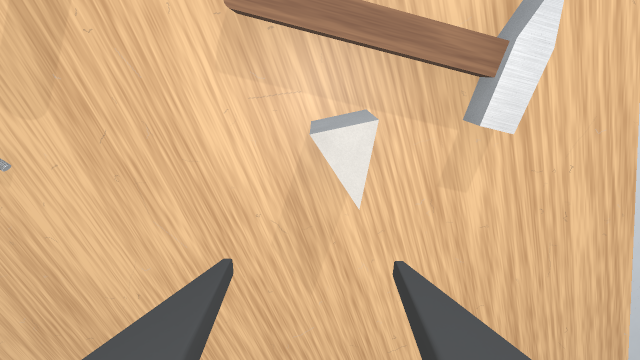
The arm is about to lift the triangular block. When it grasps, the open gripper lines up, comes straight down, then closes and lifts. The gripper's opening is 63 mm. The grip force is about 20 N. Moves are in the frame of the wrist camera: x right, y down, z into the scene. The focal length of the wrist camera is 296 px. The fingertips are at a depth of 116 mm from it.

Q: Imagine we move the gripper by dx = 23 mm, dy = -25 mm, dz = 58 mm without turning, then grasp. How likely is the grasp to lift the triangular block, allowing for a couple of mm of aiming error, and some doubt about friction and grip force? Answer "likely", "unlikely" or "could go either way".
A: could go either way
